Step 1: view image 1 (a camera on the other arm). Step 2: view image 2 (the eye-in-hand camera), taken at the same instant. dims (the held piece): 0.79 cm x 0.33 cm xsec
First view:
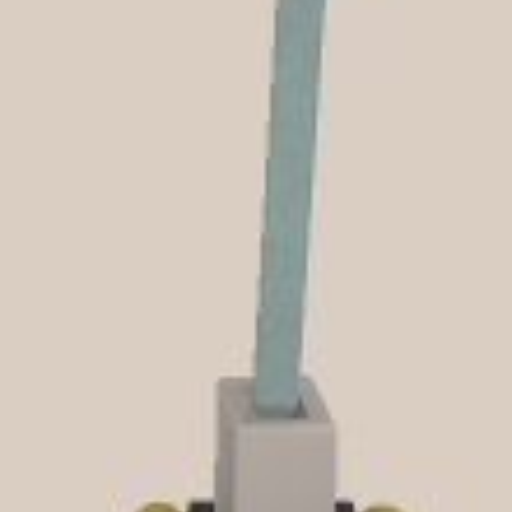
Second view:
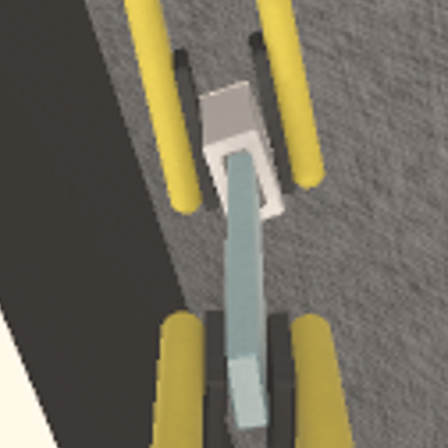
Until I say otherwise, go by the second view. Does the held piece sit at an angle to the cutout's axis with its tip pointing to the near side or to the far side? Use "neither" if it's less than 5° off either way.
neither
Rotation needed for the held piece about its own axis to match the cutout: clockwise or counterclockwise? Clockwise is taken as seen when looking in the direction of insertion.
counterclockwise
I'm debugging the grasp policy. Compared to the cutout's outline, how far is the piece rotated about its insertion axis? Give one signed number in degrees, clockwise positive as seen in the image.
10°
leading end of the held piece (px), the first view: [275, 395]
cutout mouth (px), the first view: [275, 400]
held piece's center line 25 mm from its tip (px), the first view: [297, 54]
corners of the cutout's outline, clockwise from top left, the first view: [242, 383], [292, 381], [310, 418], [257, 419]
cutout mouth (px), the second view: [244, 180]
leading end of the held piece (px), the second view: [244, 181]
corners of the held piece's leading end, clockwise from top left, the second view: [227, 154], [252, 151], [260, 208], [235, 211]
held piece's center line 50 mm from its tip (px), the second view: [246, 334]
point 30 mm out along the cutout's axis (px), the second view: [253, 252]
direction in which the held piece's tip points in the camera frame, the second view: [0.04, -0.38, 0.92]
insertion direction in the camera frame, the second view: [0.01, -0.33, 0.94]
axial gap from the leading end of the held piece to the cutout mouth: 0.3 mm
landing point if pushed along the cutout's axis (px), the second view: [243, 180]
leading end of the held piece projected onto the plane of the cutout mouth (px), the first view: [275, 400]
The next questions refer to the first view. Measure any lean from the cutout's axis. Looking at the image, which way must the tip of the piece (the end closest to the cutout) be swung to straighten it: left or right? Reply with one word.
right
